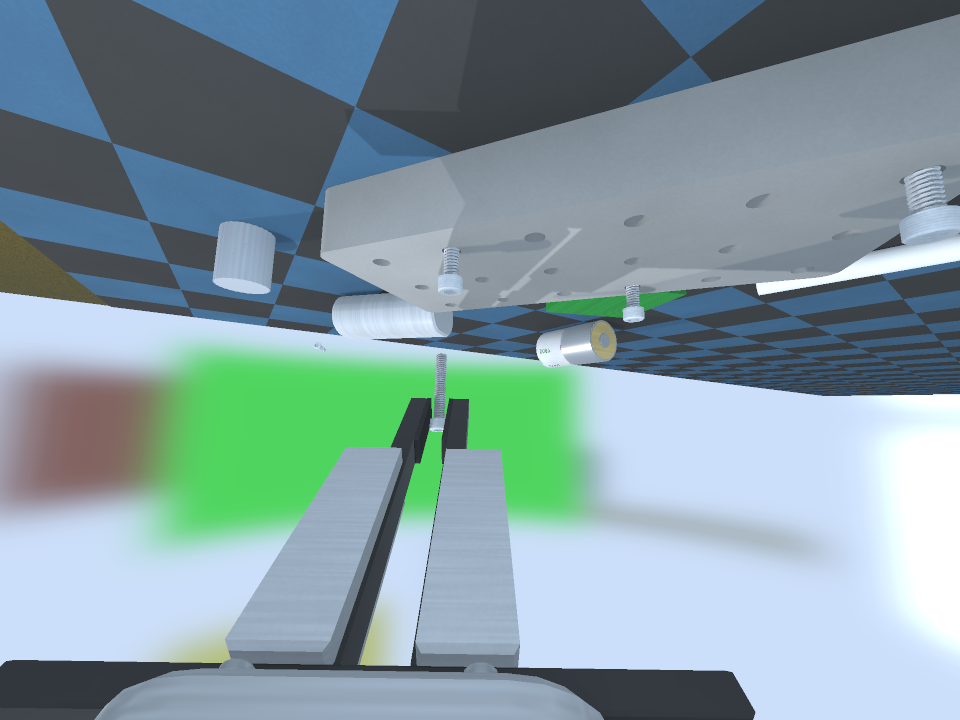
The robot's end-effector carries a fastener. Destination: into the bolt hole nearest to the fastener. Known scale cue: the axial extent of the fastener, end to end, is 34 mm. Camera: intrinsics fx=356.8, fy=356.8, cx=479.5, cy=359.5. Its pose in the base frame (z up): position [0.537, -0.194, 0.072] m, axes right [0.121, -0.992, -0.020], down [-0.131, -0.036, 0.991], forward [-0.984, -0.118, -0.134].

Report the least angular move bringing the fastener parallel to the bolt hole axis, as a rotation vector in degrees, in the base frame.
[0, -14, 0]

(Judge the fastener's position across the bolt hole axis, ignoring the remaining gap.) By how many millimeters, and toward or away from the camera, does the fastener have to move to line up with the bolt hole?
5.8 mm away from the camera.

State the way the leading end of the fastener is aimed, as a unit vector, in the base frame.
[-0.25, -0.01, -0.97]

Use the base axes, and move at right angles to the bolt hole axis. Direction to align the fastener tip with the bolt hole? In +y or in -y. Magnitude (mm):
-y, 3.9 mm

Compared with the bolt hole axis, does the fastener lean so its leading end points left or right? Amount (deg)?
0.0°

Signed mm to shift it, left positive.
-3.8 mm

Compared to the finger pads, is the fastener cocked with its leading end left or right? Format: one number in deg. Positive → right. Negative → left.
-1.3

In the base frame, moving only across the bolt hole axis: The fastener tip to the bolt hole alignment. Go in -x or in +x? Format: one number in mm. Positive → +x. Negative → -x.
-5.7

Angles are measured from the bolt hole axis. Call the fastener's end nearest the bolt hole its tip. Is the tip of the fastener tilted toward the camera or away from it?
away

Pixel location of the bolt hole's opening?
x=451, y=305

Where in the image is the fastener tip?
x=441, y=355

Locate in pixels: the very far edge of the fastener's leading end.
x=441, y=357

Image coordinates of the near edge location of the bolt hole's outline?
x=451, y=303

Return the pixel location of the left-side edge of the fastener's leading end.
x=436, y=354

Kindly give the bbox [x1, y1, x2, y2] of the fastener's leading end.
[436, 353, 446, 357]

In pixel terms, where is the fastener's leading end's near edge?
x=441, y=353

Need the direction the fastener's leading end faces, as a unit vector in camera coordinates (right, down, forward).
[-0.01, -0.93, 0.38]

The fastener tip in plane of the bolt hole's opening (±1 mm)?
No

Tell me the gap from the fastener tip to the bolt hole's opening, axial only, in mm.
25.3 mm

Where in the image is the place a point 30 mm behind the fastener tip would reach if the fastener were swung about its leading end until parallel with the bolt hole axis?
x=439, y=422

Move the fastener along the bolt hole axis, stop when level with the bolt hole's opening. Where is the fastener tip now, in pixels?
x=443, y=301

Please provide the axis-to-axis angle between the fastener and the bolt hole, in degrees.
14.5°
